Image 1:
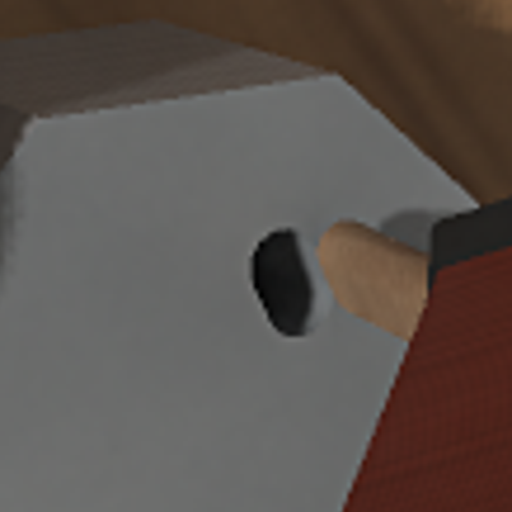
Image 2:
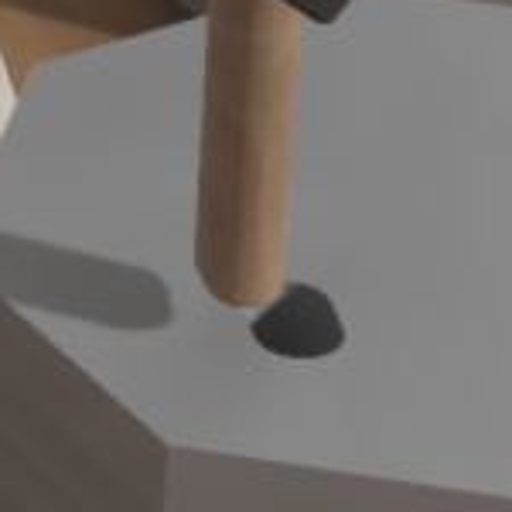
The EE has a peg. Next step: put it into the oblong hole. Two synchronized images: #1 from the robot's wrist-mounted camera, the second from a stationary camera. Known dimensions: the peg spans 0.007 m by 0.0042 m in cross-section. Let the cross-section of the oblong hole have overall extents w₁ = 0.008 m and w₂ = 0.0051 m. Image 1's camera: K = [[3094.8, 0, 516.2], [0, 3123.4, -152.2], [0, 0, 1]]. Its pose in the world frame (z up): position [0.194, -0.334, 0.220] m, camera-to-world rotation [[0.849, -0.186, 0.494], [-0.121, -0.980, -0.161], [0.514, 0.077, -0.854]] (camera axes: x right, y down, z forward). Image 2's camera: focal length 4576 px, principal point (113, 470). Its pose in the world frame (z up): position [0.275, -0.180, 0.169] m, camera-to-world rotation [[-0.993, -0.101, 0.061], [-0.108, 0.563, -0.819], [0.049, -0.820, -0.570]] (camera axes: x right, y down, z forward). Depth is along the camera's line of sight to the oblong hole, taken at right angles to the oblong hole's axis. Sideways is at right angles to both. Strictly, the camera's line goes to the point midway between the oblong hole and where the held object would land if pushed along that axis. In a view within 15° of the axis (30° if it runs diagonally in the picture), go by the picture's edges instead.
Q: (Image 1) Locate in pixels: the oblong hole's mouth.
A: (291, 283)

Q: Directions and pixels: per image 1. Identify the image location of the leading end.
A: (349, 265)

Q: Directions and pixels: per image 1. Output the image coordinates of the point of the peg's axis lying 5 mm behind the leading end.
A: (385, 282)

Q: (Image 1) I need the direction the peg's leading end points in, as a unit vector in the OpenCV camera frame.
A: [-0.53, -0.12, 0.84]

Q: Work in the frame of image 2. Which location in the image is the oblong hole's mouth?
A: (293, 319)

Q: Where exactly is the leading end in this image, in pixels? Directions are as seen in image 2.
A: (237, 279)

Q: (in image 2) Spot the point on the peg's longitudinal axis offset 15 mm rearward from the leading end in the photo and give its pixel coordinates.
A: (252, 35)

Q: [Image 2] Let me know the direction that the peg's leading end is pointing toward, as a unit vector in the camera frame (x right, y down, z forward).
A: [-0.04, 0.85, 0.53]

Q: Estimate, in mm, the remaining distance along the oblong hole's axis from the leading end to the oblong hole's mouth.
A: 2.9 mm

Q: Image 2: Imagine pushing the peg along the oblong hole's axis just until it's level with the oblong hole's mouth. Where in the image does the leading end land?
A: (233, 323)

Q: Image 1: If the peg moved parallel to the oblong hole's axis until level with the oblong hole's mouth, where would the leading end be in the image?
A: (330, 257)

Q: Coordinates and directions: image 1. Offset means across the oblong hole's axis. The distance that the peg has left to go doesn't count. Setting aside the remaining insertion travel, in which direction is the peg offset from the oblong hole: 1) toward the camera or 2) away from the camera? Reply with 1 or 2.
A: 2

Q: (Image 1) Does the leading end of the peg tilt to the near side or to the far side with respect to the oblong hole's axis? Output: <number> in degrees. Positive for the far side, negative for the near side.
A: -2

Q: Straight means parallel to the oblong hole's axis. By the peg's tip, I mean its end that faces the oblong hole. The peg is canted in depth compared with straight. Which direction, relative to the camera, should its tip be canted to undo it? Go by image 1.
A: Away from the camera

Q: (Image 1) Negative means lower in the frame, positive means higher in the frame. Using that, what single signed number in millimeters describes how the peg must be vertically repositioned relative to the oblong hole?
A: -2.7 mm
